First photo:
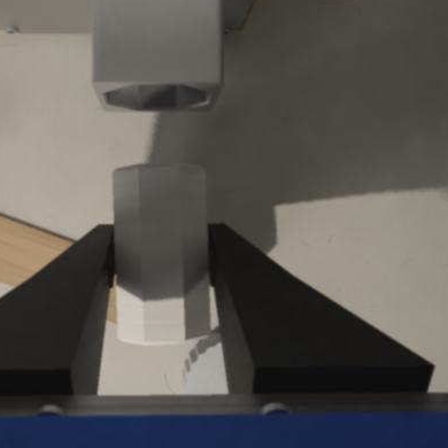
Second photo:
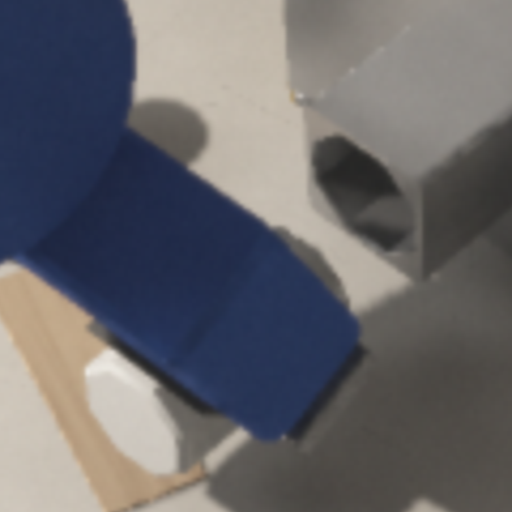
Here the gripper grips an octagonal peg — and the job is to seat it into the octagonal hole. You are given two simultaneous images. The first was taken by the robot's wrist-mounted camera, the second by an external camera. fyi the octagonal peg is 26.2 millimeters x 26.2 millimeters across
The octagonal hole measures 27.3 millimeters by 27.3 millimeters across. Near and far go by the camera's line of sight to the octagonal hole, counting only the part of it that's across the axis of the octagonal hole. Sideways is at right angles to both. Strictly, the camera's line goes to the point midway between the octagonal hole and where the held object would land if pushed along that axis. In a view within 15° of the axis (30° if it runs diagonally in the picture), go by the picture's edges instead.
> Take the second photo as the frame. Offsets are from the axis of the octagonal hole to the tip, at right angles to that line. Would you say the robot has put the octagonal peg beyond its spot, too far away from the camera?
Yes

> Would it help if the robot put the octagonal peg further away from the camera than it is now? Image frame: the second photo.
No

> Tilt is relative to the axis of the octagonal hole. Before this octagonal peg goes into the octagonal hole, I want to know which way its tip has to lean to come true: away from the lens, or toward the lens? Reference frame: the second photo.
Toward the lens

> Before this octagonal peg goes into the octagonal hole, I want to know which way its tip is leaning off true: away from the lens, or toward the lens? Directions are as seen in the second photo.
Away from the lens

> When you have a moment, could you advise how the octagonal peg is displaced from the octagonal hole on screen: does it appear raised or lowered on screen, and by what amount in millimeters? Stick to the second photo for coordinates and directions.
Lowered, 5.5 mm

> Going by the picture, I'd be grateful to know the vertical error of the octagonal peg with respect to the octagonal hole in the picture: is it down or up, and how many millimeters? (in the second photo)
Down, 5.5 mm

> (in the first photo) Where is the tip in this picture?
(158, 169)

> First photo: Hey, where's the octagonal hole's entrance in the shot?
(157, 99)

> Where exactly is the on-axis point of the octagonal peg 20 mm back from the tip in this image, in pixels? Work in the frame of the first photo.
(161, 238)

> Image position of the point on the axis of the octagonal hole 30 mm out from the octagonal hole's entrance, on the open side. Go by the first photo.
(158, 210)

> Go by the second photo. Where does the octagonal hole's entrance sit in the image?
(363, 196)

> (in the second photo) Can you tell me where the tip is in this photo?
(304, 279)

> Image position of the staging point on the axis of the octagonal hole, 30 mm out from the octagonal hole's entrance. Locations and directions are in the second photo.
(258, 281)

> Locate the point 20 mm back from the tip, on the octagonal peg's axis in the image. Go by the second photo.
(235, 336)

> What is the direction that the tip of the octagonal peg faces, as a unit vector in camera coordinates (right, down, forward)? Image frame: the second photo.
[0.63, -0.55, 0.55]

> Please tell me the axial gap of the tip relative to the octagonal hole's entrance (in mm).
17.9

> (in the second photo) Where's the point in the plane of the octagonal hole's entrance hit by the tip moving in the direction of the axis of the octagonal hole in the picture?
(365, 229)

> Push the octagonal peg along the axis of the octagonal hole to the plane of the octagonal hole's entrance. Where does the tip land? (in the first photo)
(158, 107)

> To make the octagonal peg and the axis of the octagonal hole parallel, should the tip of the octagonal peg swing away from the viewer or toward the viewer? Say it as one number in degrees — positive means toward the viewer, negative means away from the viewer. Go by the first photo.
2

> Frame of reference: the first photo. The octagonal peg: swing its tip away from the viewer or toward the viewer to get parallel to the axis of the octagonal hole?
Toward
